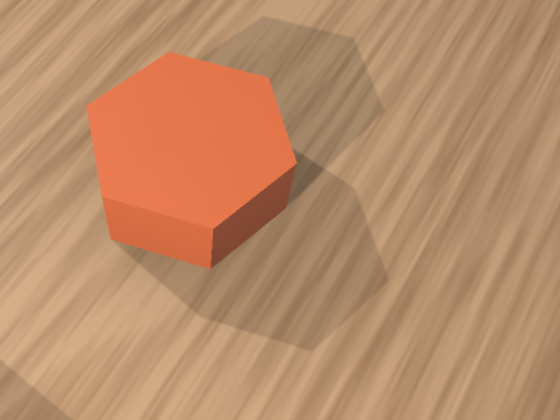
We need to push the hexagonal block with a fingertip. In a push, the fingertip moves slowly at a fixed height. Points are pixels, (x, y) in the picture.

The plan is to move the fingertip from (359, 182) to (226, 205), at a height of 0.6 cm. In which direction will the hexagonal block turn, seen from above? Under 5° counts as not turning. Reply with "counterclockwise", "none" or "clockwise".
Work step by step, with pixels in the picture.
In the picture, it goes mostly left.
The center of mass is at (189, 158). Projected to the push's height, it's at (189, 170).
The push's line passes below the center of mass.
Pushing left, below the center of mass, turns it clockwise.
Answer: clockwise
